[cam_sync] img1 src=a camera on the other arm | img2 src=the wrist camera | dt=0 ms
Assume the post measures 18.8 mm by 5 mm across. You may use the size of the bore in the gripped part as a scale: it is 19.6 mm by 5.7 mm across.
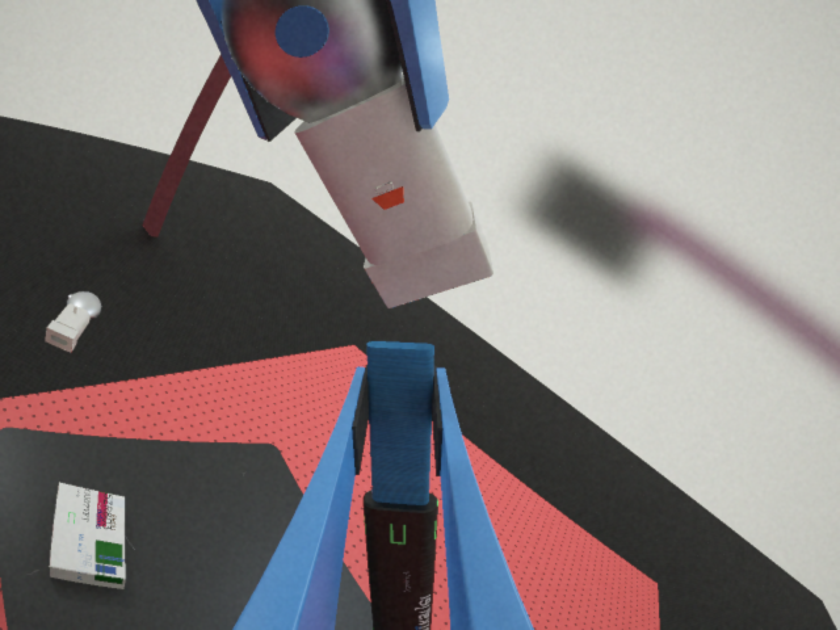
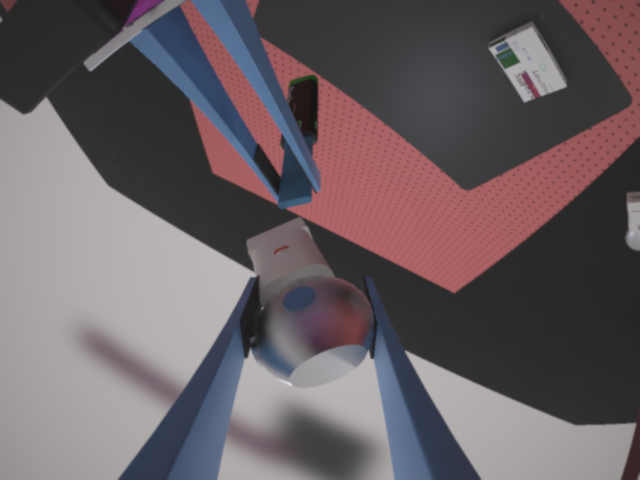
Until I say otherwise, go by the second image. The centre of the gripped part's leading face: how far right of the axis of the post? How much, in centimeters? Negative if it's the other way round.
-0.61

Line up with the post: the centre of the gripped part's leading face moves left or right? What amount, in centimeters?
0.61 cm right

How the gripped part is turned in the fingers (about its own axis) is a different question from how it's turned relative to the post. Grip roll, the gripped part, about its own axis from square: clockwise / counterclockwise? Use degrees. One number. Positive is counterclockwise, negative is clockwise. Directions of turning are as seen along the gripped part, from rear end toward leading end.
20

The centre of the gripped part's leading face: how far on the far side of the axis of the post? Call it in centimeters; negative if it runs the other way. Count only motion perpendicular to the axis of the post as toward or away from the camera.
1.04

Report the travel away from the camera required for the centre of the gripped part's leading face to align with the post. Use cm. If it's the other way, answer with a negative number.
-1.04

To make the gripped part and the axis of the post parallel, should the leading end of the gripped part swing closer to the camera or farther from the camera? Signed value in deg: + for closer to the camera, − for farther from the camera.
31
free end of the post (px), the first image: [400, 345]
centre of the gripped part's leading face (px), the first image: [439, 275]
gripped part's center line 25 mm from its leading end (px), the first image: [402, 200]
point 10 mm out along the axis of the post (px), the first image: [400, 310]
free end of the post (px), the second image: [294, 202]
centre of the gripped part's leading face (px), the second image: [279, 242]
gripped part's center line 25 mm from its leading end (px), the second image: [287, 262]
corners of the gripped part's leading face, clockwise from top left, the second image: [245, 240], [301, 216], [312, 243], [259, 266]
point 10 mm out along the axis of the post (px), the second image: [293, 216]
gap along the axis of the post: 1.86 cm
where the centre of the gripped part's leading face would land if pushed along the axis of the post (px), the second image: [282, 215]
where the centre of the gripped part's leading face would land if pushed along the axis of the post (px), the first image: [437, 338]

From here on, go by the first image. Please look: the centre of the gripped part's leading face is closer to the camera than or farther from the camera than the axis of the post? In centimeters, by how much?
0.62 cm farther

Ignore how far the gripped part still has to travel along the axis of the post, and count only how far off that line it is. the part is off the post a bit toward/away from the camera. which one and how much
away, 6.2 mm
